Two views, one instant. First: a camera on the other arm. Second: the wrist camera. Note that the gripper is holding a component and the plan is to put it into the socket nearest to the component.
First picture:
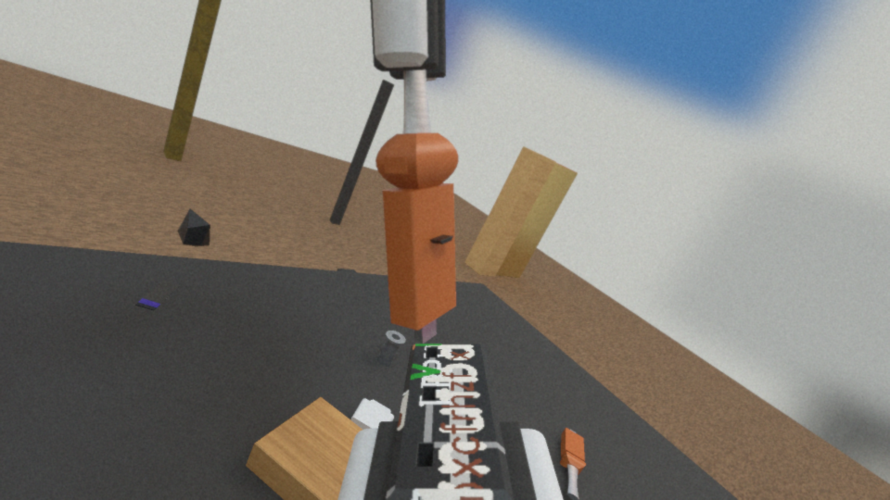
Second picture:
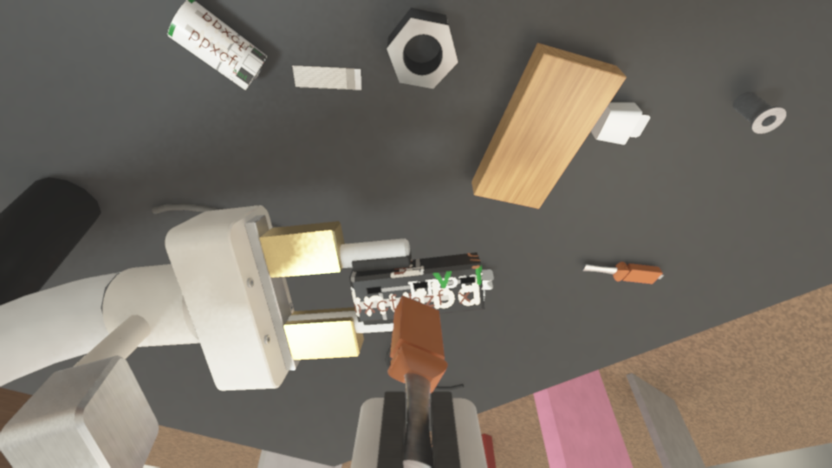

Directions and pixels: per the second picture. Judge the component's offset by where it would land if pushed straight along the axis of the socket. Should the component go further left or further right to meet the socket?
right
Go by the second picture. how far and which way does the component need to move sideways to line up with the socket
1.9 mm right
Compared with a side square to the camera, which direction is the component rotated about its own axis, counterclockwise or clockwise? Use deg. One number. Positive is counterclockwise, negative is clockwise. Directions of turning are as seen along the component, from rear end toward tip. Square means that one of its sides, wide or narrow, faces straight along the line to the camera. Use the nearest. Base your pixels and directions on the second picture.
-26
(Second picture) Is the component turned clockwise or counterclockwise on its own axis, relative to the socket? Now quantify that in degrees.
Clockwise, 33°
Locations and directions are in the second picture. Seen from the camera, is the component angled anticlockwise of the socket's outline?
No
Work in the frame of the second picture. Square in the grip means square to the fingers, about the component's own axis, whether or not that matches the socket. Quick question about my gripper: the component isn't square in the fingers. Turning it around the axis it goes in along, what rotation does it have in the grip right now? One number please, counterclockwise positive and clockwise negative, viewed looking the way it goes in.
-26°
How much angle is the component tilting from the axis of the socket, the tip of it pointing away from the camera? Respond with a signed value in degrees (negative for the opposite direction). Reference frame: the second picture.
1
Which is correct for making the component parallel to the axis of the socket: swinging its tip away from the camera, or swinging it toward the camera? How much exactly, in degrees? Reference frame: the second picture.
Toward, 1°
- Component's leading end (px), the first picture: (425, 338)
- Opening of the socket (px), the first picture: (429, 393)
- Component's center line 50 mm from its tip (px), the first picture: (417, 144)
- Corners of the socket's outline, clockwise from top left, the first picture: (423, 385), (435, 385), (435, 400), (422, 400)
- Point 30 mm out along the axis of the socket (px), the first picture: (426, 293)
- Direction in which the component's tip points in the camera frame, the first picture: [0.03, 0.96, 0.26]
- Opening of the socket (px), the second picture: (420, 285)
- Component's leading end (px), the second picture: (416, 303)
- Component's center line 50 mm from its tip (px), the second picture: (417, 375)
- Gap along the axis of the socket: 18.1 mm
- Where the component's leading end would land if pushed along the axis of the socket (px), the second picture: (416, 285)
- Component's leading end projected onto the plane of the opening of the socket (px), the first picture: (427, 397)
